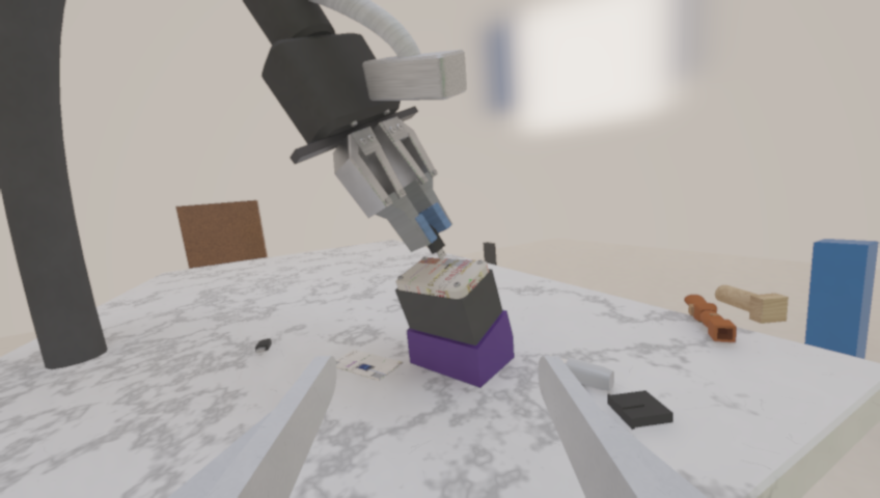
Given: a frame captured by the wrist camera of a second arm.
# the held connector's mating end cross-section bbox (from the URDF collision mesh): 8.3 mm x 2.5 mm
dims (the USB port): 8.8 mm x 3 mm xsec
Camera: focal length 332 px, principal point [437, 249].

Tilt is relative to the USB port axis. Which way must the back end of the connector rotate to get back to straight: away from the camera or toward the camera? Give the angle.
Toward the camera, 13.0°
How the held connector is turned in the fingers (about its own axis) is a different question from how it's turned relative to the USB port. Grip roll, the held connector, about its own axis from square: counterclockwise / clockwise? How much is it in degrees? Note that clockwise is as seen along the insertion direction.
Can't tell exactly from this view: somewhere between 19.0° clockwise and 29.0° counterclockwise. A closer look or another angle would help.
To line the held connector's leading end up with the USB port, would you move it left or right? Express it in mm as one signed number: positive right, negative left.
+1.0
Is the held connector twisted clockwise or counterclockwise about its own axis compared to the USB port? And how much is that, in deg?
Unclear from this view: somewhere between 26.0° clockwise and 22.0° counterclockwise. A closer look or another angle would help.
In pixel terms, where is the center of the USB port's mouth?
[447, 266]
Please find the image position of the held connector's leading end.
[443, 257]
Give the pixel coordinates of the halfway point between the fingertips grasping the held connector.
[432, 238]
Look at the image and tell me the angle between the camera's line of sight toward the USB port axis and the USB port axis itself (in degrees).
64.8°
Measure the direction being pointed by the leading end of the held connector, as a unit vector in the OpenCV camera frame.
[0.53, 0.84, 0.15]
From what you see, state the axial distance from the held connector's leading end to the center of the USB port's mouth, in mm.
8.6 mm
